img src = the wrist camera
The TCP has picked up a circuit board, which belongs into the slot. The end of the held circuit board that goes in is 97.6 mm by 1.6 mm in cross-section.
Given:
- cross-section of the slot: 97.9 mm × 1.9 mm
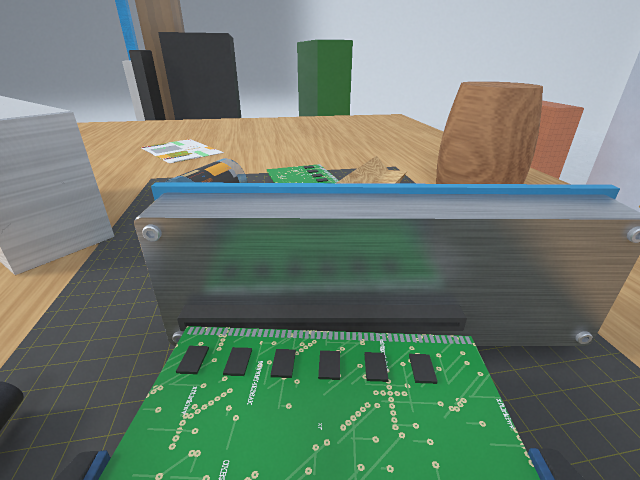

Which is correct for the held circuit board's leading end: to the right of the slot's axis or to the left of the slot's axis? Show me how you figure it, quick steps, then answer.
Leading end at (327, 332), slot at (322, 324)
Gap along the axis ≈ 4.0 mm
Pushed straight in, it lands at (326, 324)
Its miss has a component of 4.2 px to the right
Scale that way ≈ 2.81 px/mm
Offset = 4.2 / 2.81 = 1.5 mm
Final answer: right
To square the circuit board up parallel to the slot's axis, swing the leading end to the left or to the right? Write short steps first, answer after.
Leading end at (327, 332)
30 mm back along its center line: (323, 412)
If it were straight, that would be at (329, 414)
The difference has a component of 5.7 px to the left
At about 3.75 px/mm, that's 5.7 / 3.75 = 1.5 mm
Its tail end leans asin(1.5 / 30) = 3° that way, so its leading end points to the right
Final answer: left
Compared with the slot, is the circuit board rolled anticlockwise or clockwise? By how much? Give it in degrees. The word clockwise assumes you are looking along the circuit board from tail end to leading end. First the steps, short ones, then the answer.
Across its leading end, its midline runs from (195, 327) to (462, 337)
Matched to the slot, that would run from (194, 327) to (462, 337)
So it's rolled about 0°
Final answer: 0°
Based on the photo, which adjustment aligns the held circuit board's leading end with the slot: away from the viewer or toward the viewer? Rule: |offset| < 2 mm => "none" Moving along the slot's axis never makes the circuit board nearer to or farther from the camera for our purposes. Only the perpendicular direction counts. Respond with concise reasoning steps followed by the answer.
Leading end at (327, 332), slot at (322, 324)
Gap along the axis ≈ 4.0 mm
Pushed straight in, it lands at (326, 324)
Its miss has a component of 0.4 px toward the viewer
Scale that way ≈ 2.11 px/mm
Offset = 0.4 / 2.11 = 0.2 mm
Final answer: none
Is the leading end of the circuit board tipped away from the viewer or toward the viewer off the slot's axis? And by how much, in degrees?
away, 2°
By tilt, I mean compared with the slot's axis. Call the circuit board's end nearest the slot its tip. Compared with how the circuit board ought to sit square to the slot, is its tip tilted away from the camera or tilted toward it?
Away from the camera
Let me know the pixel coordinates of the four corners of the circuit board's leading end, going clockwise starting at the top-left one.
(194, 326), (463, 335), (462, 338), (195, 329)
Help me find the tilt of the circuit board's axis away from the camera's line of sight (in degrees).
43°
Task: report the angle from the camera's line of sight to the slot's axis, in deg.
44°
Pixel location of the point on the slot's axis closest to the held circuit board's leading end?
(322, 332)
